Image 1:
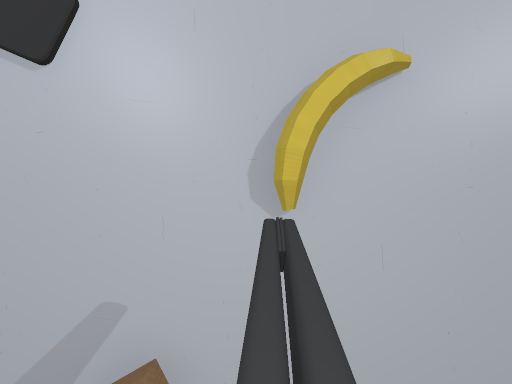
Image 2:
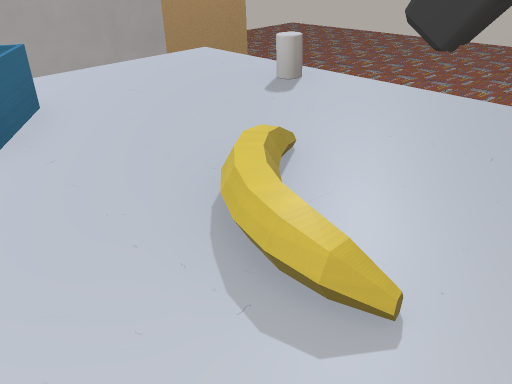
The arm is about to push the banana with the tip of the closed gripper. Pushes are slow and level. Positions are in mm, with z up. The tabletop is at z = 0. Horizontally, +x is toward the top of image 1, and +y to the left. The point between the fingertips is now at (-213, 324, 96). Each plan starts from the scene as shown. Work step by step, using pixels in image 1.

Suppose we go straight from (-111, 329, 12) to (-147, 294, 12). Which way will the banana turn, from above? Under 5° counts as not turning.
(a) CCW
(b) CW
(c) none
Center of mass: (326, 110)
Path: (262, 94) to (305, 136)
Looking along the push, its line passes 28 mm right of the center of mass.
Pushing on the right turns it counterclockwise.
Answer: a

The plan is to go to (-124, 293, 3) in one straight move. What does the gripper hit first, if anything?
Path of the gripper's tip: (278, 227) to (304, 113)
Height above the table: 96 mm to 3 mm
After 96 mm, a finger hits the banana at (300, 140).
Answer: The banana

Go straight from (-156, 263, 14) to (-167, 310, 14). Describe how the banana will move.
Center of mass: (326, 110)
Path: (344, 146) to (286, 161)
Looking along the push, its line passes 33 mm left of the center of mass.
Pushing on the left turns it clockwise.
Answer: It slides, and turns clockwise by about 15° (seen from above).

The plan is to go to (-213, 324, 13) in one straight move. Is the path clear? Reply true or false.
Path of the gripper's tip: (278, 227) to (269, 218)
Height above the table: 96 mm to 13 mm
Nothing is in the way.
Answer: true
